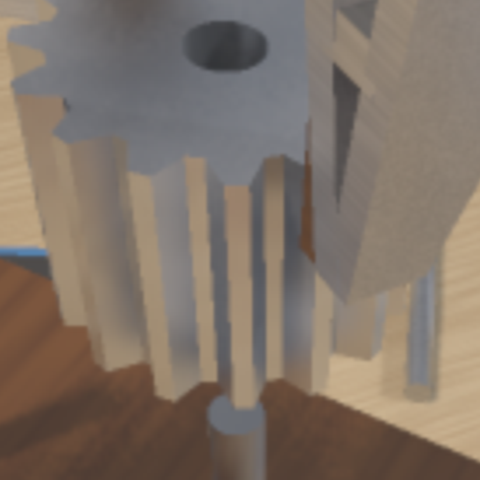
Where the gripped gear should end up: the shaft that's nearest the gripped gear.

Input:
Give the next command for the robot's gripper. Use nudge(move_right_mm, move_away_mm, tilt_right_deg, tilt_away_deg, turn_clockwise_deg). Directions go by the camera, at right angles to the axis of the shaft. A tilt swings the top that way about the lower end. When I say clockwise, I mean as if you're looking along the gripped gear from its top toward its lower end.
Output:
nudge(-0.3, -0.1, 0, 0, 0)
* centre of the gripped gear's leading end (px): (233, 275)
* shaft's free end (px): (236, 413)
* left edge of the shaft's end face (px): (207, 414)
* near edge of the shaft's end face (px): (236, 435)
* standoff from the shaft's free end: 18 mm
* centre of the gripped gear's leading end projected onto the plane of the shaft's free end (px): (238, 412)
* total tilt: 0.1 degrees
